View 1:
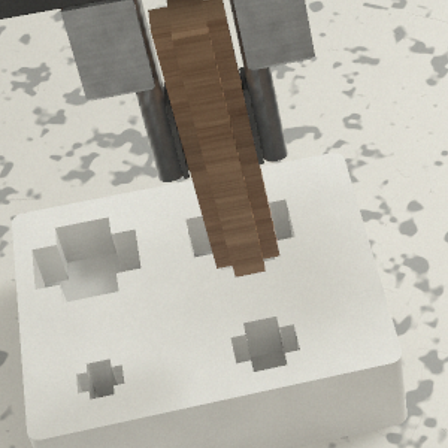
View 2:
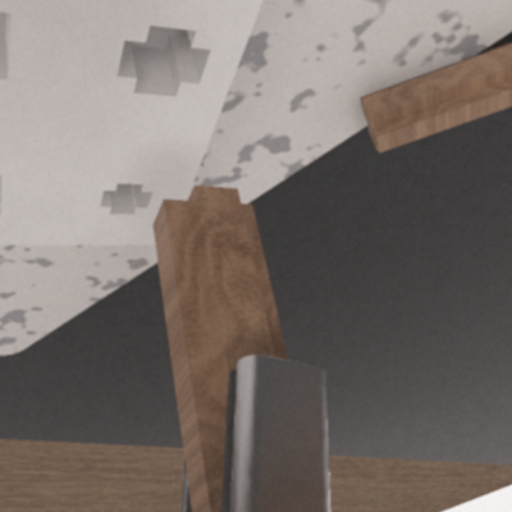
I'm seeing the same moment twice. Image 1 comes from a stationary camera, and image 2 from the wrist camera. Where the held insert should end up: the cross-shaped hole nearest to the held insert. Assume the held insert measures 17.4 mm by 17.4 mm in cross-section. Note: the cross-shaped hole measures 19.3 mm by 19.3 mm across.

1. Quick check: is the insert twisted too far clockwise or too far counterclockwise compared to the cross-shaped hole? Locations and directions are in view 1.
clockwise

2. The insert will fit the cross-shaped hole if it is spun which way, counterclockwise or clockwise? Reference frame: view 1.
counterclockwise

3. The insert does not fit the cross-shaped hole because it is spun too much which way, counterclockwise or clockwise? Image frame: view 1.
clockwise

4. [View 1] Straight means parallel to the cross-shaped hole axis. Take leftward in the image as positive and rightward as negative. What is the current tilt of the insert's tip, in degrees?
-1.8°

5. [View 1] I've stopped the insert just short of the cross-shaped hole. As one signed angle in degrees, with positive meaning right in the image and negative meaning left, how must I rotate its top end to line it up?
1.8°

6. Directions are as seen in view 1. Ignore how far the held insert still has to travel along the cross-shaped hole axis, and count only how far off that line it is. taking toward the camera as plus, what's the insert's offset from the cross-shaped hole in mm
+1.2 mm

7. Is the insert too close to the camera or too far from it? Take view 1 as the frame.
Too close

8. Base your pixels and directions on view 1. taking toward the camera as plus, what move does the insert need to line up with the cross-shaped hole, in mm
-1.2 mm
